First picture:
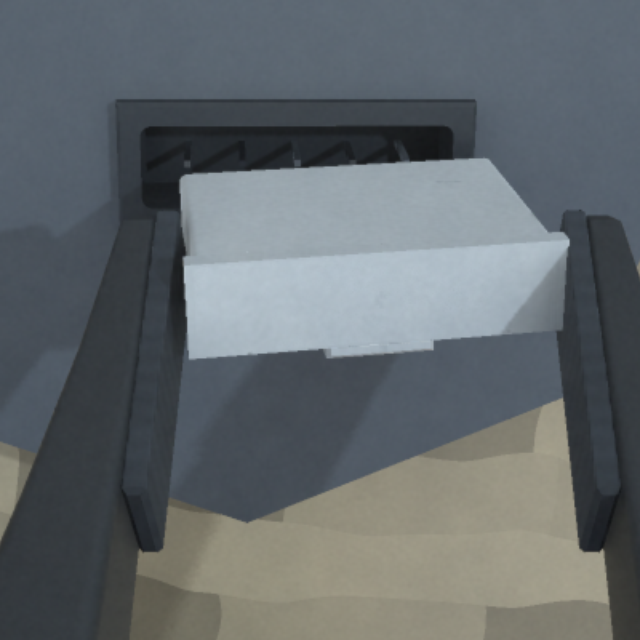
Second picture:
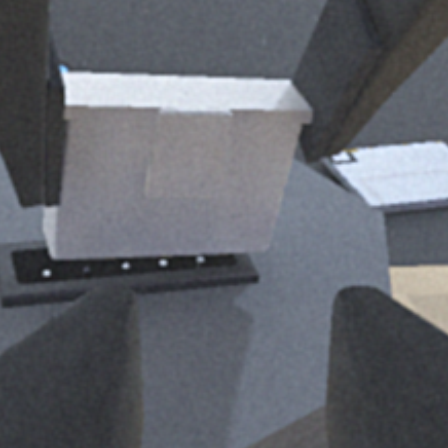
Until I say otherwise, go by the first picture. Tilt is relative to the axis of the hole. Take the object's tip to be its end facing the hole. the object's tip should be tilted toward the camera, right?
no
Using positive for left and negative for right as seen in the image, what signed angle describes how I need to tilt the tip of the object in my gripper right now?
-4°
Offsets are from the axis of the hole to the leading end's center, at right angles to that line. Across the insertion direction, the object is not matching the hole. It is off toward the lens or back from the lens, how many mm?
Back from the lens, 3.4 mm.
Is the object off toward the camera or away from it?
away
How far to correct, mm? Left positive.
3.3 mm
